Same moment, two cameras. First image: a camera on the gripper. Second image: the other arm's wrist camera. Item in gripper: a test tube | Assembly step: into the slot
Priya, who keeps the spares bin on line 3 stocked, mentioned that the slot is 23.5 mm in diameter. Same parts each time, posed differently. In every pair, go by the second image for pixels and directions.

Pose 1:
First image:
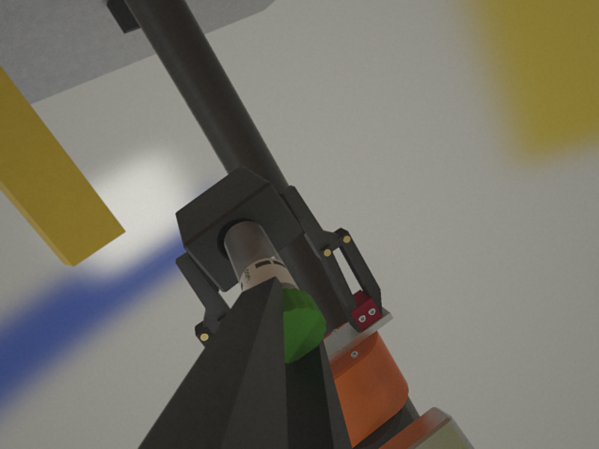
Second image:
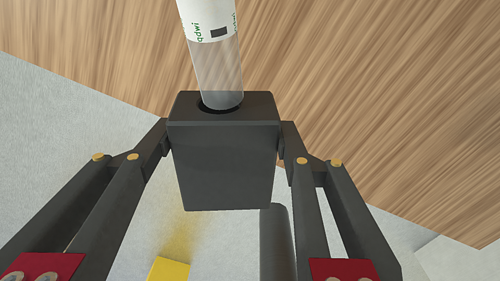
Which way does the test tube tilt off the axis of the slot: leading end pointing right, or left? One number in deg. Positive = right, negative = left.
6.5
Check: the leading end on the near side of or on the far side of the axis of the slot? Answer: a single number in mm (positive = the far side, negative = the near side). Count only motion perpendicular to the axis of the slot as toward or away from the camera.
0
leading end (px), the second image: [223, 97]

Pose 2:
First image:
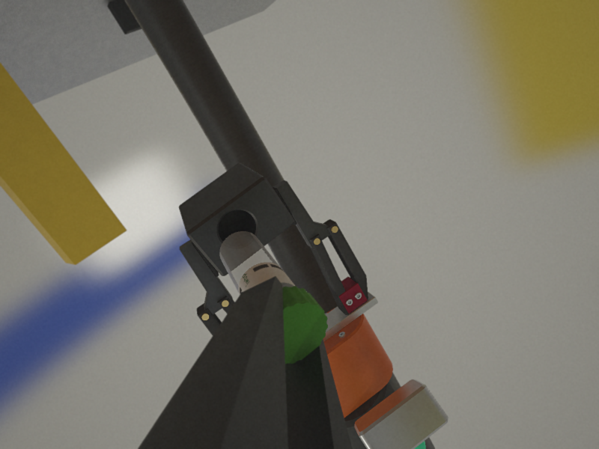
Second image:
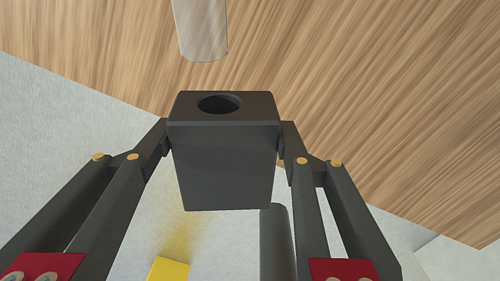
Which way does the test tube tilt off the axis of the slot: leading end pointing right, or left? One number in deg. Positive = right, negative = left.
1.3
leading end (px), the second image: [204, 52]

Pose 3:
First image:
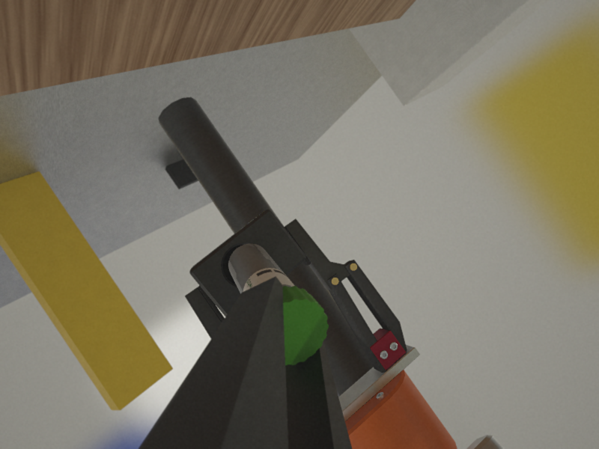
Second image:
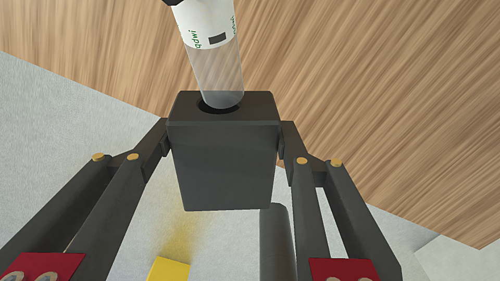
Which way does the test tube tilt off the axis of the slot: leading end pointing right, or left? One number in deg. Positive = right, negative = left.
8.0
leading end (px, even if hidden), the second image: [223, 93]

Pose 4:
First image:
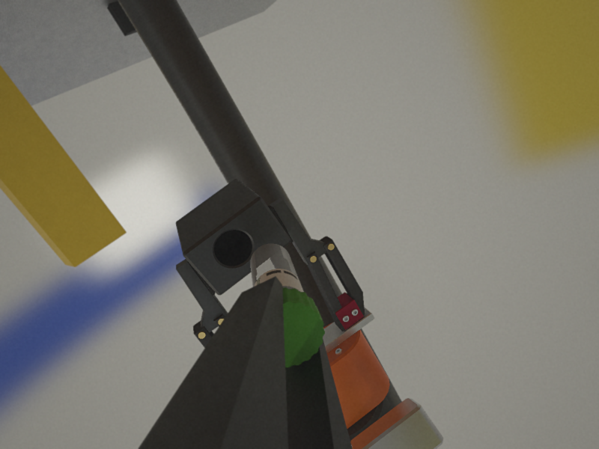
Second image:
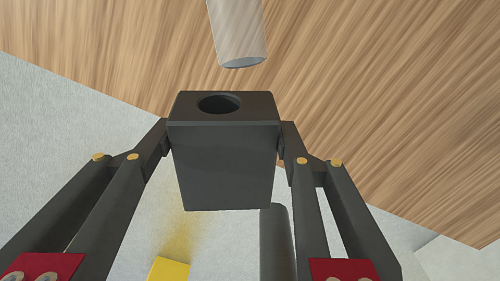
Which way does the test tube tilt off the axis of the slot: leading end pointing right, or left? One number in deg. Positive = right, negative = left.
9.3
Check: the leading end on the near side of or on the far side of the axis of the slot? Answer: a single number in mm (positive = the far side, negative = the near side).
-9
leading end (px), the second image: [243, 62]

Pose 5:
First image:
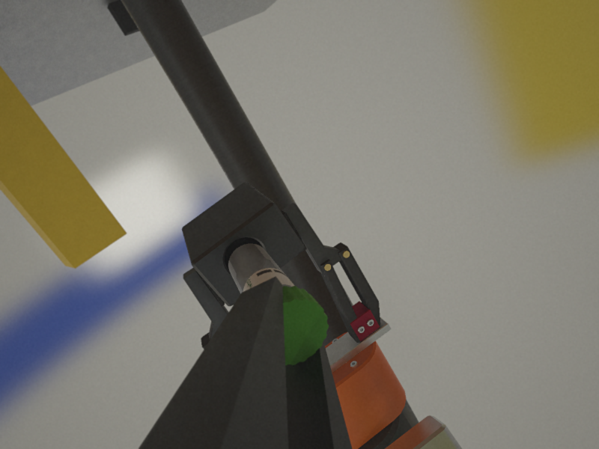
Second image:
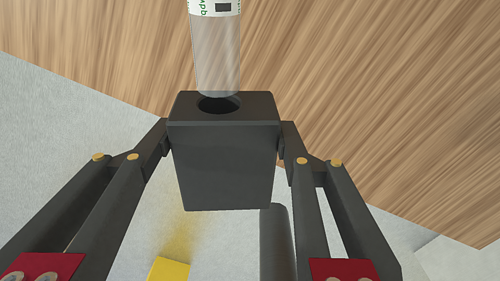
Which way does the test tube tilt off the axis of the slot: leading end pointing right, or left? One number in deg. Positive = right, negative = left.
0.0
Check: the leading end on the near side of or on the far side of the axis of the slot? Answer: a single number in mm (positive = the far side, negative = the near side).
0
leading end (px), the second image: [218, 89]
